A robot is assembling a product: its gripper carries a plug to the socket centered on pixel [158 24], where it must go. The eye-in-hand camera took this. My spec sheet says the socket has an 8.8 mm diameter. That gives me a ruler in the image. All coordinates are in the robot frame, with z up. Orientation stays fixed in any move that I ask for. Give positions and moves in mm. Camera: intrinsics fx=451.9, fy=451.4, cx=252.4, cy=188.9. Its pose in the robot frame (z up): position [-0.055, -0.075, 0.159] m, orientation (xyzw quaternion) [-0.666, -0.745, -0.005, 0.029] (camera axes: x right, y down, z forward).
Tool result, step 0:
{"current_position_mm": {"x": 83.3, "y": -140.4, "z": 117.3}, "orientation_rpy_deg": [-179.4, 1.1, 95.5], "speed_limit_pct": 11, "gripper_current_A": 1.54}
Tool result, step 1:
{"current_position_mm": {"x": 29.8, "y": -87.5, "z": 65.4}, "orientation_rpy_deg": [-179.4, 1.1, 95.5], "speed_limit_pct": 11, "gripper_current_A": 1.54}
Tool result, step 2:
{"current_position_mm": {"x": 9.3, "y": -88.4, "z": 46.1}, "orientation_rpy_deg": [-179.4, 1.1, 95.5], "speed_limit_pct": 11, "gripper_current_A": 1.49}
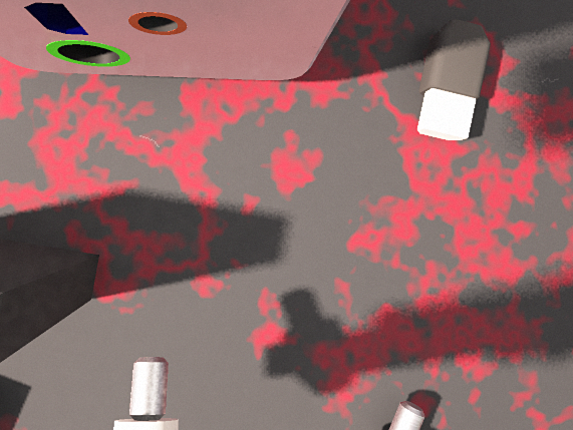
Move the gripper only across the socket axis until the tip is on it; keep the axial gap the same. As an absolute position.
{"x": 9.2, "y": -86.9, "z": 60.5}

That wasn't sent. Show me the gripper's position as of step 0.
{"x": 83.3, "y": -140.4, "z": 117.3}
